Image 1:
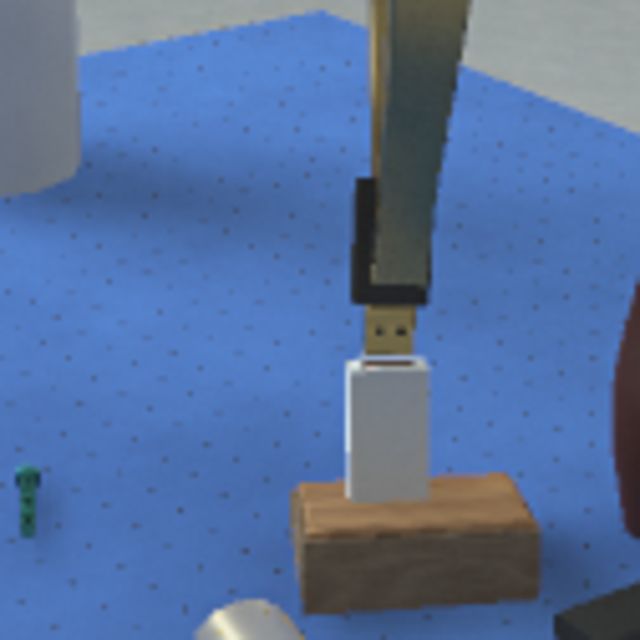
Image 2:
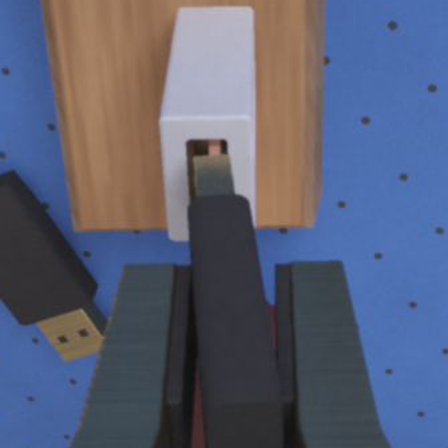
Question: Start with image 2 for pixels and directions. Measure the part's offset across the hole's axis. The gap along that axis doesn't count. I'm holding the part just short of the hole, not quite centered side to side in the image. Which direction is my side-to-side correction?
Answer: Leftward.

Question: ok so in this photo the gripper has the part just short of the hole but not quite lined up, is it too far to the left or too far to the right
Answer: too far to the right

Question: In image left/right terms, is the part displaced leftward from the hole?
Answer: No

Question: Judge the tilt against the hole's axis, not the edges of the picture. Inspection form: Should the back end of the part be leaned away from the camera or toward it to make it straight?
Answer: The back end should be leaned 2° toward the camera.

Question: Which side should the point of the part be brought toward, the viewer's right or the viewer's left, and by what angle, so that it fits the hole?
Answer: The viewer's right, 6°
